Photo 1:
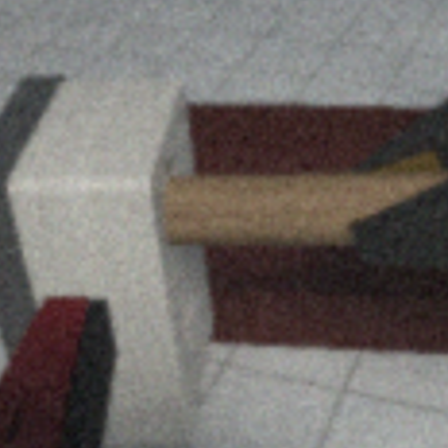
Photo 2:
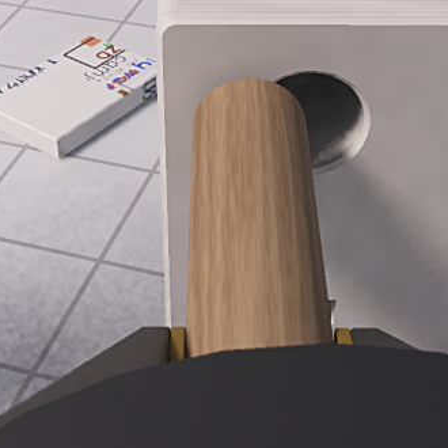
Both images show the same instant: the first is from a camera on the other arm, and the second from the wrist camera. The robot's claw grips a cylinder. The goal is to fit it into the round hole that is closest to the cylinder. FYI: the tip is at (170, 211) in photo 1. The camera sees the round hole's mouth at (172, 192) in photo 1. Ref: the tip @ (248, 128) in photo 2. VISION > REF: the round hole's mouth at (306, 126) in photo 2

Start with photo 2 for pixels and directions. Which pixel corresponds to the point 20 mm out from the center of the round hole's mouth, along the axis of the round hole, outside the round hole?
(315, 194)

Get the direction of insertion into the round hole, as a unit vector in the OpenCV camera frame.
[0.02, -0.70, 0.71]

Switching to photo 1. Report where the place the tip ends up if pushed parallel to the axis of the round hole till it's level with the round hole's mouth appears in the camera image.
(166, 211)

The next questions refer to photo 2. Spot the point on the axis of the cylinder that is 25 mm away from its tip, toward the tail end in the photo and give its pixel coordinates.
(253, 216)

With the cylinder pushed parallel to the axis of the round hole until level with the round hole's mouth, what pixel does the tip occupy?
(248, 124)

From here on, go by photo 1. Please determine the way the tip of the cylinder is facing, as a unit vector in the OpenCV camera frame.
[-1.00, 0.01, 0.06]

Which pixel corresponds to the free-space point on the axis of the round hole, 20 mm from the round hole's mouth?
(236, 191)

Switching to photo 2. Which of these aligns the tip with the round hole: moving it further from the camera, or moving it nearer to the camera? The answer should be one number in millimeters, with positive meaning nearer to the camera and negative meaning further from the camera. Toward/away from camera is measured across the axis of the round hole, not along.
-1.7

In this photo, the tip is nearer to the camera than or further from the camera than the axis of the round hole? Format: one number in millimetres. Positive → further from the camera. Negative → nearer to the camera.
-1.7

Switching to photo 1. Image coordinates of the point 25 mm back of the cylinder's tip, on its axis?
(254, 210)

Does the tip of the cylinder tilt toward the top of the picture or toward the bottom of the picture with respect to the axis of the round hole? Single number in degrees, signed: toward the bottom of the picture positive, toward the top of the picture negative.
0
